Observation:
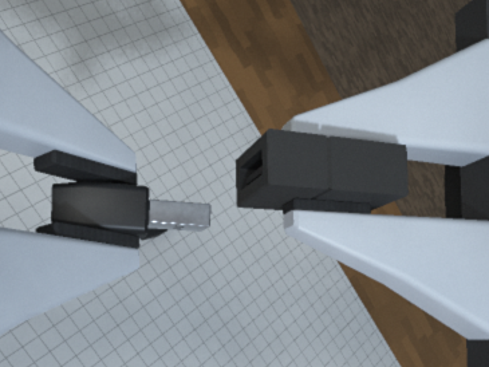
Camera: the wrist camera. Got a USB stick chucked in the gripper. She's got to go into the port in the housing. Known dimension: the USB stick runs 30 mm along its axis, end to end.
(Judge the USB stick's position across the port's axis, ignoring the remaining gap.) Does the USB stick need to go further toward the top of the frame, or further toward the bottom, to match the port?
Further toward the top
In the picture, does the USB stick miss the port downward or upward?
It misses downward in the picture.
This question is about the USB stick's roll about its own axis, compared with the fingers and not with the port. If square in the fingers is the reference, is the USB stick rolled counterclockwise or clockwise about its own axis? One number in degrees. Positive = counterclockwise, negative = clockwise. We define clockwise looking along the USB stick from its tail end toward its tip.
-7
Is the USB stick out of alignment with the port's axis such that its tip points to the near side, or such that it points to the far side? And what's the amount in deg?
10° to the near side
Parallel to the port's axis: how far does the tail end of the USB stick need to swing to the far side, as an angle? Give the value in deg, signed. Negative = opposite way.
-10
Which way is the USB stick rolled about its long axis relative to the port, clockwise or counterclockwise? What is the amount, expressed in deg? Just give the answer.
8° clockwise
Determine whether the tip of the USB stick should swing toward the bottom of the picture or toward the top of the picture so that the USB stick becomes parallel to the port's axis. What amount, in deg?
1° up
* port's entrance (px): [250, 170]
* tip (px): [206, 218]
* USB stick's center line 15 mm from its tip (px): [132, 213]
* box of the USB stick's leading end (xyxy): [202, 203, 211, 231]
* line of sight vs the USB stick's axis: 83°
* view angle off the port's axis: 69°
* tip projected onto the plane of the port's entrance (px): [250, 221]
